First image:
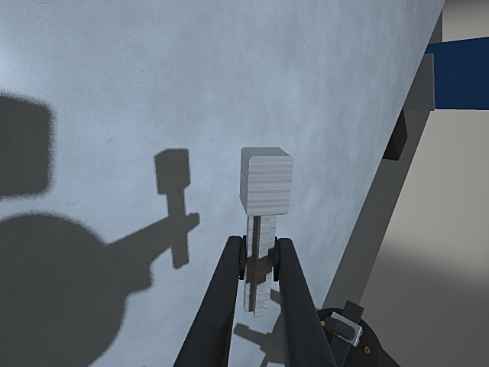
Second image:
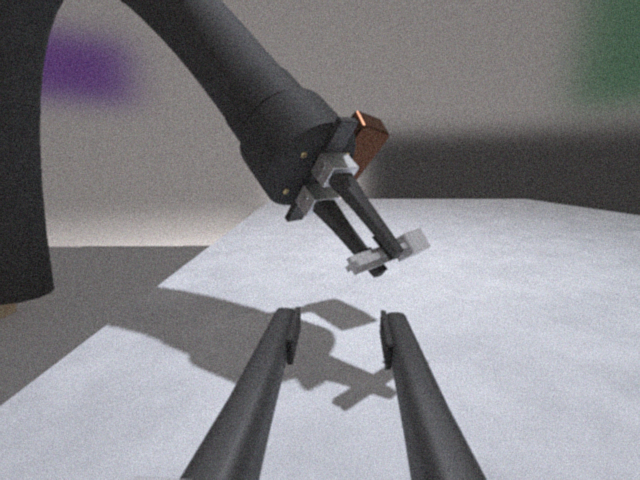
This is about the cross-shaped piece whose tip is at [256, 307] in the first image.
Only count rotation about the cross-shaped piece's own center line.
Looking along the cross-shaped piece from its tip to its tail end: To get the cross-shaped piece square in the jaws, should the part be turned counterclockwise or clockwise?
counterclockwise
